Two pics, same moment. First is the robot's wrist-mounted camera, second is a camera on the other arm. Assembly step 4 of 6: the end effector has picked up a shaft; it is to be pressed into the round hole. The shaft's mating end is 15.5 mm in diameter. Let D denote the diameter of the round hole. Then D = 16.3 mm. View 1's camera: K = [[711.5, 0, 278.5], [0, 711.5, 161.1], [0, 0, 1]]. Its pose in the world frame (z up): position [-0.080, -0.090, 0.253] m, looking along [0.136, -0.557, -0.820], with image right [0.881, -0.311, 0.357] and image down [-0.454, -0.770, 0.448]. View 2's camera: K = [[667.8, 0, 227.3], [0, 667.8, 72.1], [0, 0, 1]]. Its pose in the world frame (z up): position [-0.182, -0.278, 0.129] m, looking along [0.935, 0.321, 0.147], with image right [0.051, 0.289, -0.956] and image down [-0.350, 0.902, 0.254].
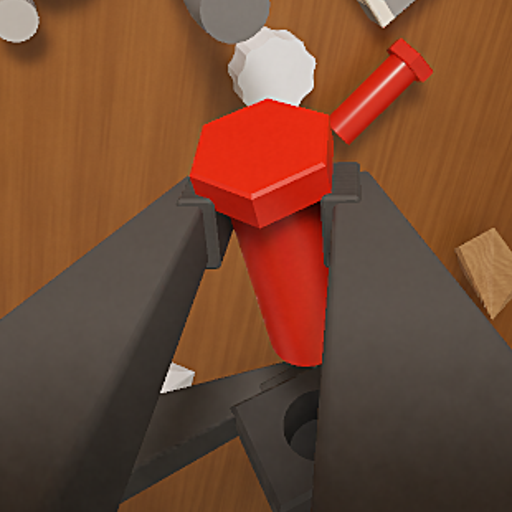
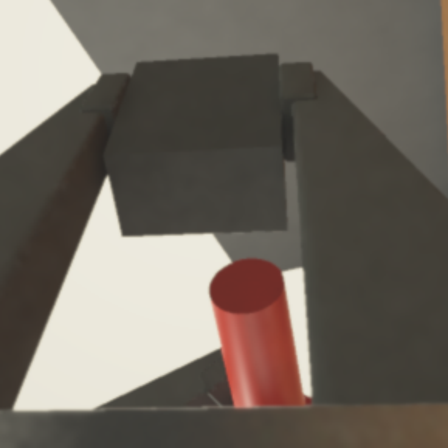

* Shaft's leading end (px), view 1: x=309, y=331
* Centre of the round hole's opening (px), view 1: x=320, y=424
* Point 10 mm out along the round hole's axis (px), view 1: x=317, y=401
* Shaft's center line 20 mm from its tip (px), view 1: x=291, y=265
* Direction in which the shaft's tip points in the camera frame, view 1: [0.18, 0.74, 0.65]
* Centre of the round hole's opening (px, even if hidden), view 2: x=208, y=176
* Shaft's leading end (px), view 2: x=246, y=284
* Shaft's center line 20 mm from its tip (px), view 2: x=260, y=355
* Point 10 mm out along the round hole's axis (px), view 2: x=214, y=219
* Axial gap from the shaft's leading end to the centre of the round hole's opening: 29.0 mm
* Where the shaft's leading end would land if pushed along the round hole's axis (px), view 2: x=233, y=169
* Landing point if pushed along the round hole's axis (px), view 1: x=318, y=403
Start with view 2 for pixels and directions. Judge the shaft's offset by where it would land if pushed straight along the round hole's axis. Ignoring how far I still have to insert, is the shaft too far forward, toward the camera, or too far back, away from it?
It's too far back.
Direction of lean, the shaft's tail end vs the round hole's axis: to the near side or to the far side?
Near side
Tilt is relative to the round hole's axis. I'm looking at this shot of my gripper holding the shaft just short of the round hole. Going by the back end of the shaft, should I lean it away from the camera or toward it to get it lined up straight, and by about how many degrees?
Away from the camera, 4°
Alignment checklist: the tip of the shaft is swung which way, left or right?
left
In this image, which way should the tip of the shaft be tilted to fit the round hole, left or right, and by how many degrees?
Right, 4 degrees
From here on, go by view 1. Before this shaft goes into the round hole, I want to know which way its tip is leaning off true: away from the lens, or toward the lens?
Toward the lens
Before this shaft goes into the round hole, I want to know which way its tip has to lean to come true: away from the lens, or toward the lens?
Away from the lens
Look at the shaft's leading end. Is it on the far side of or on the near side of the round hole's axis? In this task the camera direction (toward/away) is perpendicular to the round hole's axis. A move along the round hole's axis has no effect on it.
Far side
